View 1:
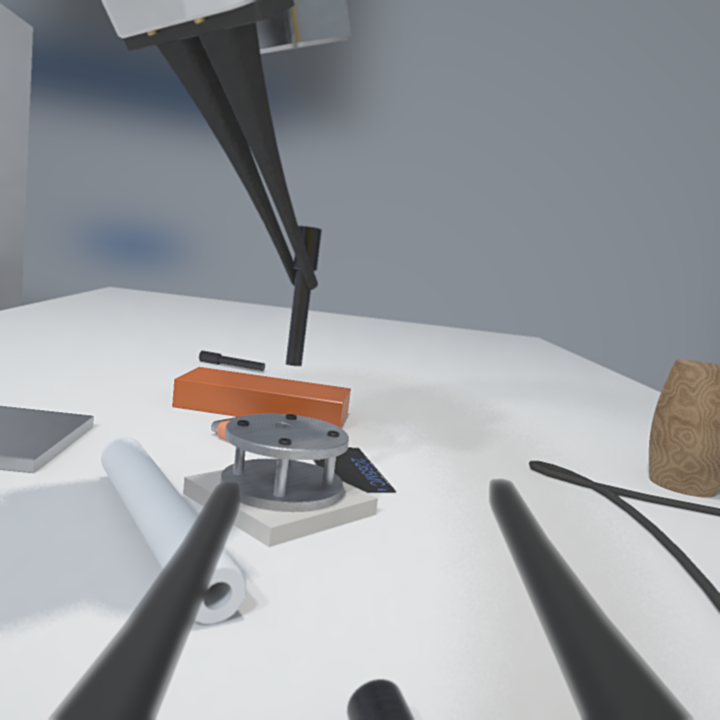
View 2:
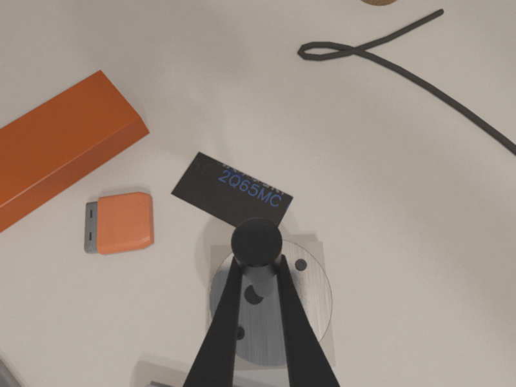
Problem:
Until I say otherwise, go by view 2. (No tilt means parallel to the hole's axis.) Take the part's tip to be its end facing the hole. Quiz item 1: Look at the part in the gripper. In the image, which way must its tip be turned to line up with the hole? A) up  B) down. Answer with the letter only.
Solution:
A
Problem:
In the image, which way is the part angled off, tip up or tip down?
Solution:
Tip down
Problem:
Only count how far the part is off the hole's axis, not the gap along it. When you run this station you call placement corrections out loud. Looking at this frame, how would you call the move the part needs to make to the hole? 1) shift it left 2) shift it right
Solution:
1
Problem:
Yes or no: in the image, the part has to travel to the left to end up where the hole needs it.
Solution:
Yes
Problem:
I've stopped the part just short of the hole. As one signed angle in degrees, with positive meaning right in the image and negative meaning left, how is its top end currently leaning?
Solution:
-1.9°
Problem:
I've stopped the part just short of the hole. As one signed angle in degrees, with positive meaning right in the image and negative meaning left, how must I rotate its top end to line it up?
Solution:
1.9°
